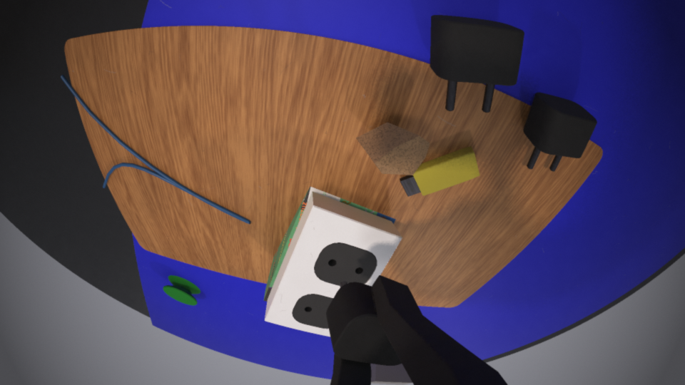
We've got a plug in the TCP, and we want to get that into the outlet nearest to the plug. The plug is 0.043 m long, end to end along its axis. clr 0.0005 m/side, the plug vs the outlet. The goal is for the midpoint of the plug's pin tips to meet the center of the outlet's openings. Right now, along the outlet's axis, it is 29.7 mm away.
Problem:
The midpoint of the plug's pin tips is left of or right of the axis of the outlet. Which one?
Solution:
Right

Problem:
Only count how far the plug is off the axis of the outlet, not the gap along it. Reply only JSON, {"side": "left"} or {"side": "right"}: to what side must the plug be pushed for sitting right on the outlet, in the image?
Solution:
{"side": "left"}

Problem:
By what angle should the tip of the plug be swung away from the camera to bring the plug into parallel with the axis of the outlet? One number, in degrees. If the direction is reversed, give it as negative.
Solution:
-5

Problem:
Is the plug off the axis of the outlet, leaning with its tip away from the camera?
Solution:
Yes

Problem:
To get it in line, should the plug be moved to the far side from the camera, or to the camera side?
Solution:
To the far side from the camera, 5 mm.

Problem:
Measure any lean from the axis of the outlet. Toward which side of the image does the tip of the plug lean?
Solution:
Left

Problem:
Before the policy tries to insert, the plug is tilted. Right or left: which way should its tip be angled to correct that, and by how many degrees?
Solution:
Right, 4 degrees

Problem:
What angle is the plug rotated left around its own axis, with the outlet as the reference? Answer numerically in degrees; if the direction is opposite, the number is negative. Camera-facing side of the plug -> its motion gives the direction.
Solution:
-2

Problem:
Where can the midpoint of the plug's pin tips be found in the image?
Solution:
(359, 288)

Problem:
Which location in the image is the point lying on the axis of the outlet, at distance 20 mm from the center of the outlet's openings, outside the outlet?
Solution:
(350, 286)

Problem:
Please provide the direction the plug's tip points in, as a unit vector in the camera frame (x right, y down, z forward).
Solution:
[-0.16, -0.24, 0.96]

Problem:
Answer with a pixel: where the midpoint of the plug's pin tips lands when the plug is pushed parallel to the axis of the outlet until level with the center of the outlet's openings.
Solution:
(350, 259)
